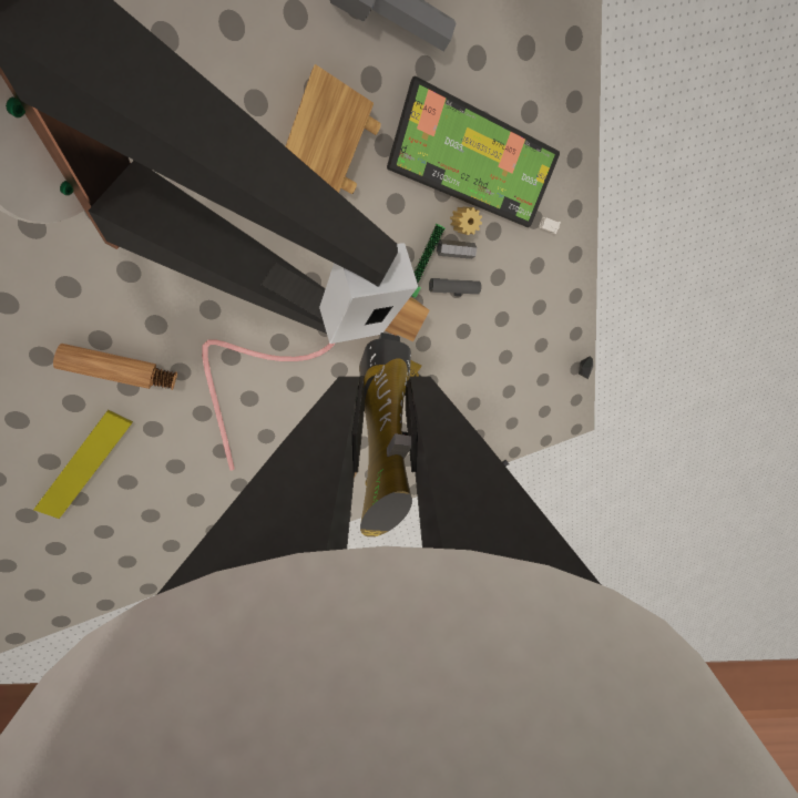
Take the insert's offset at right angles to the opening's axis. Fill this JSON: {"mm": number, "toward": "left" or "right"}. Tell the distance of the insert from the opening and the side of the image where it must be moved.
{"mm": 1.1, "toward": "right"}

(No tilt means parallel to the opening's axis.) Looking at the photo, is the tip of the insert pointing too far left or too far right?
It's pointing too far right.

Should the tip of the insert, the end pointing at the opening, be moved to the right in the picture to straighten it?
No

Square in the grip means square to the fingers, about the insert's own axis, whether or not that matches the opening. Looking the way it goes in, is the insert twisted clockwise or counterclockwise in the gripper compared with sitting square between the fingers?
It's twisted clockwise in the gripper.

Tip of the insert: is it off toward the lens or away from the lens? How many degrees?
Away from the lens, 30°

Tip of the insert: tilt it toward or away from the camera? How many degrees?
Toward, 30°

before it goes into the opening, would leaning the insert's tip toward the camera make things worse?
no
